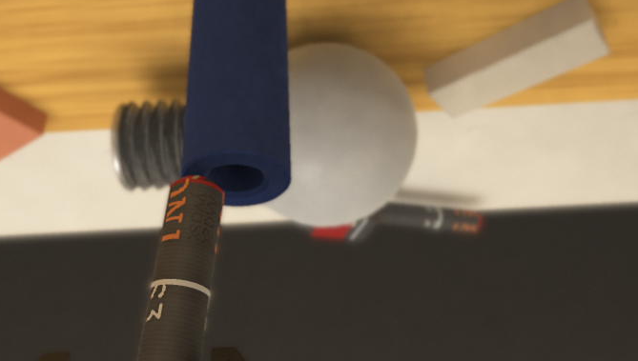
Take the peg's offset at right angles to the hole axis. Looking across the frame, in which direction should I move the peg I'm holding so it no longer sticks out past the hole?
To the right.
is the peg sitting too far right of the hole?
no
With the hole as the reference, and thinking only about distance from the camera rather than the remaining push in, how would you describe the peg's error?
Closer to the camera than the target
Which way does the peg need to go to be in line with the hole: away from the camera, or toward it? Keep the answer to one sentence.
It needs to go away from the camera.
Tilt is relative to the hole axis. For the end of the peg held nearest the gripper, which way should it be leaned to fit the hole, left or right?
right
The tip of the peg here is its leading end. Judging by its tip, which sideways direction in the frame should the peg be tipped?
Left
